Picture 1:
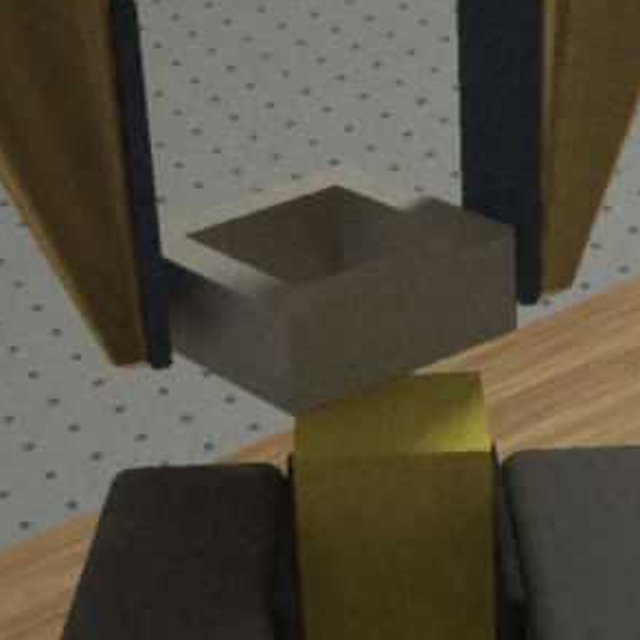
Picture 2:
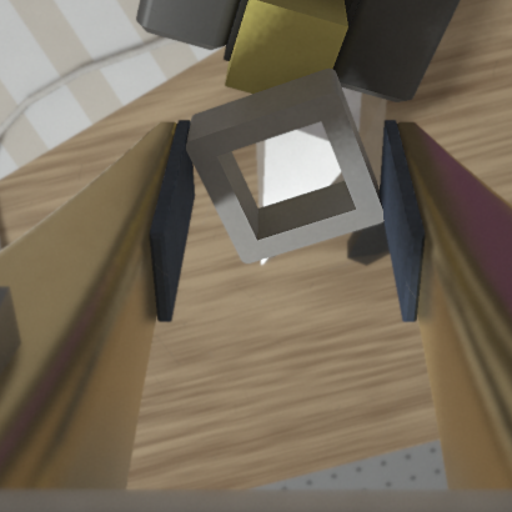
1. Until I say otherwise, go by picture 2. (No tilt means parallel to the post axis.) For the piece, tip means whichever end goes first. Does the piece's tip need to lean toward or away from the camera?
It needs to lean toward the camera.
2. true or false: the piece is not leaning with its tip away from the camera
false
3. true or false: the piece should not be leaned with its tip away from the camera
true
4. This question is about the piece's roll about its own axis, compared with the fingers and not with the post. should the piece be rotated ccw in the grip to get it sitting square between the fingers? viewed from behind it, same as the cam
no
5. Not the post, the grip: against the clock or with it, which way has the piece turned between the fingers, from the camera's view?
against
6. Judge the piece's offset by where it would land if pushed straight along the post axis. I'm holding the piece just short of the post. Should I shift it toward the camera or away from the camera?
I should shift it toward the camera.
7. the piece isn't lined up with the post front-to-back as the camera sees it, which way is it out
back, away from the camera
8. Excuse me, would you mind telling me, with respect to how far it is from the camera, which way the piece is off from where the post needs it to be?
Too far from the camera
